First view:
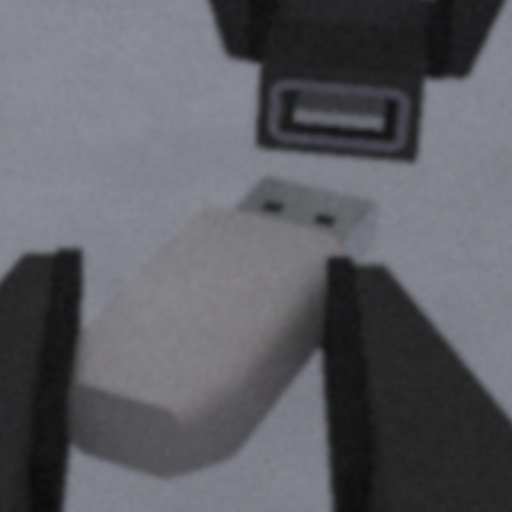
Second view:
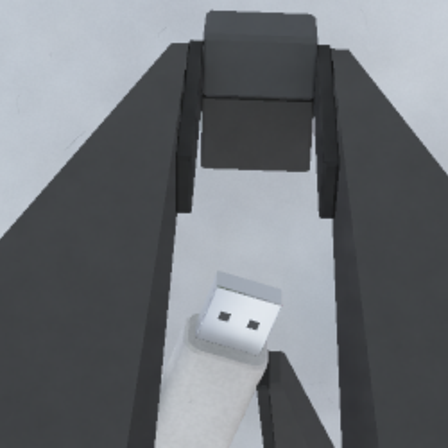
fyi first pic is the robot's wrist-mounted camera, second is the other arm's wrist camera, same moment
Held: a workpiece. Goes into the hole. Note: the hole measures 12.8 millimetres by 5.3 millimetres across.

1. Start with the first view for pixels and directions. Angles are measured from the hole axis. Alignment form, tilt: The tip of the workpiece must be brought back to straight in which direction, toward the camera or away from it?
The tip must be brought back 3° away from the camera.

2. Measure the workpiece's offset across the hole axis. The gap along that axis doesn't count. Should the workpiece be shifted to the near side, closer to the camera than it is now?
No

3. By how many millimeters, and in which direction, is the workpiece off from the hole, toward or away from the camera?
2.2 mm toward the camera

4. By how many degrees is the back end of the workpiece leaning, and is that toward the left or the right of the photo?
17°, toward the left.

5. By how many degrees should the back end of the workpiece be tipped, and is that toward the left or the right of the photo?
17°, toward the right.
